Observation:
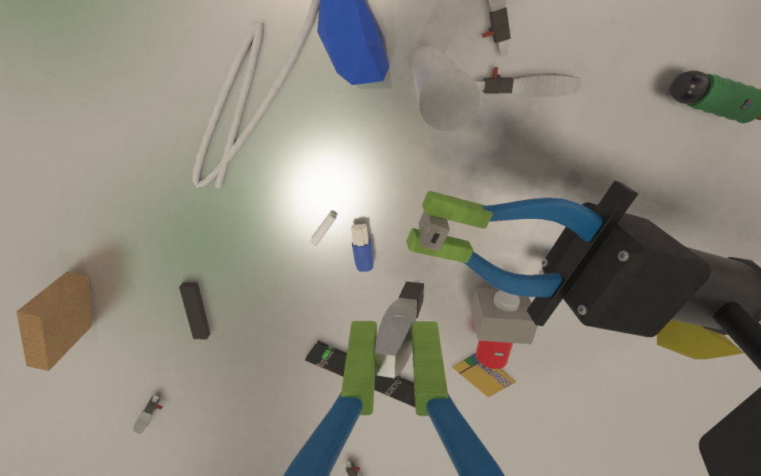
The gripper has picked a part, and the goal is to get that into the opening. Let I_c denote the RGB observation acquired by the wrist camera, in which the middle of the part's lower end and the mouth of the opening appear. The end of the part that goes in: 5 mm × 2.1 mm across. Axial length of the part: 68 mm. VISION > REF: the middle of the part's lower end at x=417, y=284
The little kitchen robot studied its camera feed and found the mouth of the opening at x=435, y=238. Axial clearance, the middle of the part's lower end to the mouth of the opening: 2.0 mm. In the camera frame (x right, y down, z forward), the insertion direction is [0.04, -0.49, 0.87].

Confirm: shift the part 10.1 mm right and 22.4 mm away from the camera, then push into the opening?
Not yet. That move goes the wrong way. Swing the part's tail end 9 degrees right and 16 degrees away from the camera, pivoting on its tip. Twist it 20 degrees clockwise, as seen from its tail end. Move the part 10.1 mm right and 22.4 mm towards the camera. Then push it straight in.

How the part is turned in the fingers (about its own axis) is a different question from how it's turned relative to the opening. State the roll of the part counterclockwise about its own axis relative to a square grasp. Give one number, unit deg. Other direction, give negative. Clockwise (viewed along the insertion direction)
-2
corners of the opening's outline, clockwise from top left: x=434, y=232, x=440, y=234, x=435, y=244, x=430, y=242
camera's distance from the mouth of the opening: 17.7 cm
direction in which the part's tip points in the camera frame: [0.24, -0.25, 0.94]
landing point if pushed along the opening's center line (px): x=417, y=282
